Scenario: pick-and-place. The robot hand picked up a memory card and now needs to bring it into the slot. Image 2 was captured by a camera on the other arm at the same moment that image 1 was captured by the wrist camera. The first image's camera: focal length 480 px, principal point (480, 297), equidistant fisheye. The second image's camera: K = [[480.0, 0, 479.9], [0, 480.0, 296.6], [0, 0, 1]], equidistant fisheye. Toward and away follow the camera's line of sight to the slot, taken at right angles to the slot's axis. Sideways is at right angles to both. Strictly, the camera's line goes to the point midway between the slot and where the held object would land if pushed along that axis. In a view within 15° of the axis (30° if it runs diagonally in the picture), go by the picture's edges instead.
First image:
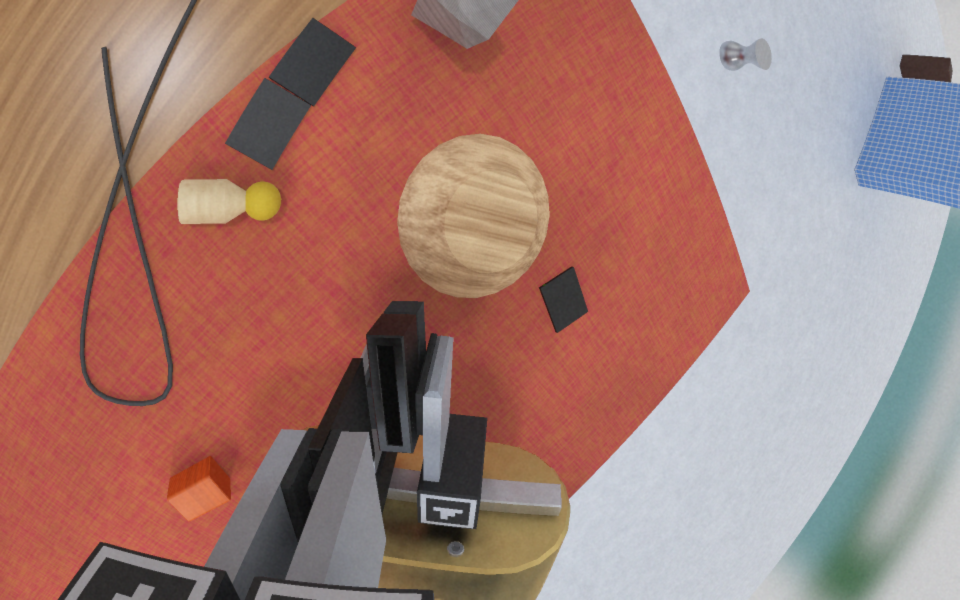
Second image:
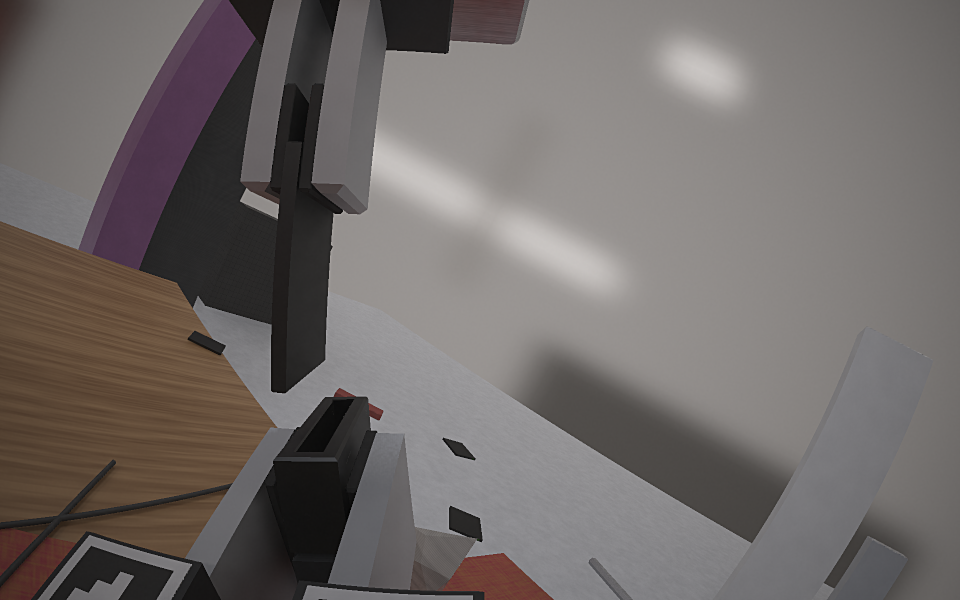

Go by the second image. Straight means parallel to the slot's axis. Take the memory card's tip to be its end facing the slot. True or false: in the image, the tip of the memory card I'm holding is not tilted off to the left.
False

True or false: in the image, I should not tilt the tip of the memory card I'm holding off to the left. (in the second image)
True

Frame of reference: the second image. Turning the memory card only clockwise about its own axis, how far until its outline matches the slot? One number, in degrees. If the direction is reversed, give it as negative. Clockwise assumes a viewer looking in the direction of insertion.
0.1

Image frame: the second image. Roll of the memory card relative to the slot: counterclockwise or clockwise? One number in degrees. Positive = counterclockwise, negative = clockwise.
0.1

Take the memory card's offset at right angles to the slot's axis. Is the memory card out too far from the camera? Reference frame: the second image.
Yes

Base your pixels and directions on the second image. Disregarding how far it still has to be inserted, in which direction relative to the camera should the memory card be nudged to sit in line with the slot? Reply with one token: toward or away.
toward
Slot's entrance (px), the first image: (389, 398)
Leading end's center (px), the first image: (364, 409)
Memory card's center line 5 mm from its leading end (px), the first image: (359, 421)
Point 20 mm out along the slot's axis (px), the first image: (364, 450)
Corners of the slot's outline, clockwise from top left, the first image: (376, 346), (392, 346), (402, 445), (387, 444)
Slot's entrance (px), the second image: (328, 421)
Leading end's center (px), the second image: (302, 374)
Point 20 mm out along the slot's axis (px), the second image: (318, 288)
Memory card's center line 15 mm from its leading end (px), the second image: (305, 274)
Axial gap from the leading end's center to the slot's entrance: 7.1 mm
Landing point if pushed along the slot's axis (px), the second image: (306, 419)
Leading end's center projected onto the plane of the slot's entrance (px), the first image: (373, 393)
